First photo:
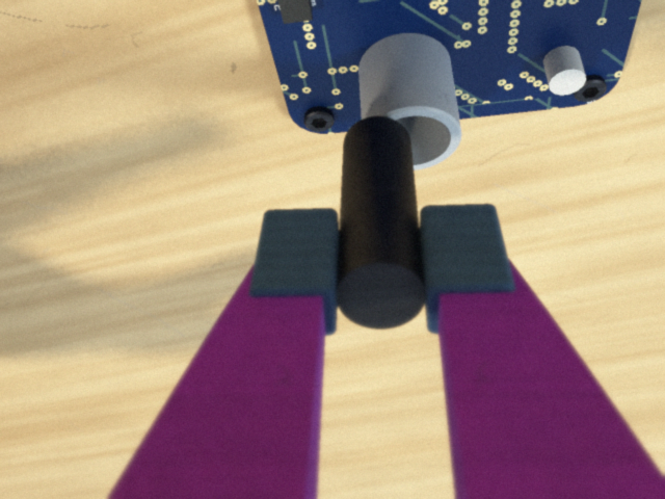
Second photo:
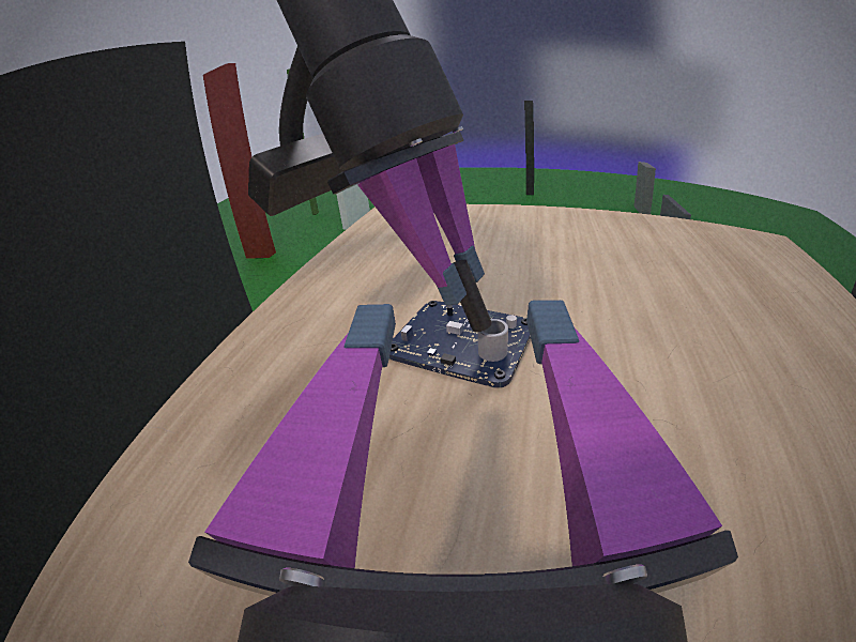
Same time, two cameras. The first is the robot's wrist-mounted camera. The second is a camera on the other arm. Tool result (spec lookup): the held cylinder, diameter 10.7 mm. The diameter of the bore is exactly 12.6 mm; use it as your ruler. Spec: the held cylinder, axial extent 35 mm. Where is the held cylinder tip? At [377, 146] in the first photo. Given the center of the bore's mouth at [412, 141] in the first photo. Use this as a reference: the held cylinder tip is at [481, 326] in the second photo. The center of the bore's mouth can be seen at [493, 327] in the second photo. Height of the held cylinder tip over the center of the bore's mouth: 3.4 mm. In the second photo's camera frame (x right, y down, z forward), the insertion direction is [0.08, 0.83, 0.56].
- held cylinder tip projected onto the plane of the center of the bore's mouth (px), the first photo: [375, 129]
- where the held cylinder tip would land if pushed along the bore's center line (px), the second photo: [482, 331]
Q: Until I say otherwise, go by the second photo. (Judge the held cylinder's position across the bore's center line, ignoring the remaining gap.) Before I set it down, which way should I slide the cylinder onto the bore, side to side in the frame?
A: Right
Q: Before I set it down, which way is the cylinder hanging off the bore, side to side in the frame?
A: Left
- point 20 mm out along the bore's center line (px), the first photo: [423, 246]
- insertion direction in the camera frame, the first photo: [-0.03, -0.85, 0.53]
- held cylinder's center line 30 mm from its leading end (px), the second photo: [460, 273]
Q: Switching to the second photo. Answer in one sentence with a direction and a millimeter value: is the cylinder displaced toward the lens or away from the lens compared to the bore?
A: It is displaced 3.9 mm toward the lens.
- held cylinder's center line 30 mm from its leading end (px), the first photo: [380, 270]
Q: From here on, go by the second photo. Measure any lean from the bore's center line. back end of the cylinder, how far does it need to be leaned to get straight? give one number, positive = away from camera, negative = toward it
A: -6.6°
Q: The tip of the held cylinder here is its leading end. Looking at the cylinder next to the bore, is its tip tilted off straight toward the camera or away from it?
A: Its tip is tilted off toward the camera.
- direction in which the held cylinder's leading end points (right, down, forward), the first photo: [0.03, -0.62, 0.79]
